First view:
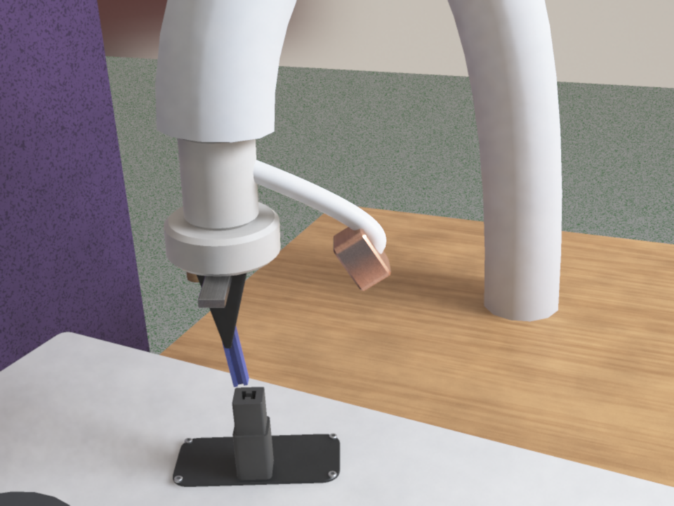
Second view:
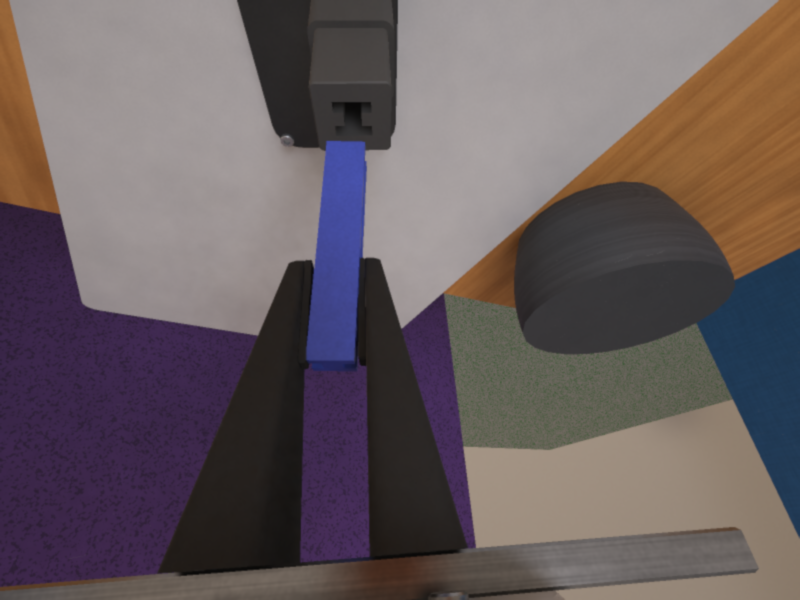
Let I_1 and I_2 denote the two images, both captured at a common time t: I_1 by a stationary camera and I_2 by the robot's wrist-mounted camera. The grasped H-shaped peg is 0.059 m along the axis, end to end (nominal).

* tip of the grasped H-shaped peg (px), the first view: [241, 382]
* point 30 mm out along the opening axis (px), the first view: [244, 358]
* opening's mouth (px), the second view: [352, 119]
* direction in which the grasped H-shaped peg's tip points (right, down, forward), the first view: [0.18, 0.92, 0.36]
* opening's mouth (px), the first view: [248, 395]

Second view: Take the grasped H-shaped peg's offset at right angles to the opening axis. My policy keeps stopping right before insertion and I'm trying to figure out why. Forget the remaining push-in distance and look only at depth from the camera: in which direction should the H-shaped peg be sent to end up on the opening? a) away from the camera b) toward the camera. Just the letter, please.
b

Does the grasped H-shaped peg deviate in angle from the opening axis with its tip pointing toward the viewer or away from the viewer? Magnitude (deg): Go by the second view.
toward, 8.3 degrees

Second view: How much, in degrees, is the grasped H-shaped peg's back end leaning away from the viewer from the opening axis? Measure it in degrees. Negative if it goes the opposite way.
8.3
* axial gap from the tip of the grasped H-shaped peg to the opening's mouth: 9.5 mm
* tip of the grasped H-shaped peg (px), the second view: [347, 155]
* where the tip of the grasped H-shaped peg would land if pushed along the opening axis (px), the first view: [242, 393]
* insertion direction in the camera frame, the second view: [-0.05, -0.86, 0.51]

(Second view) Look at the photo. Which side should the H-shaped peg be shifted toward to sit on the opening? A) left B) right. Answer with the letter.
B

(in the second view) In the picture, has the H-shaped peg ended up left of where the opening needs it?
Yes
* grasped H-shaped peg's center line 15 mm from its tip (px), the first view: [236, 364]
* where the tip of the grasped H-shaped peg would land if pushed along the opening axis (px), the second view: [348, 132]
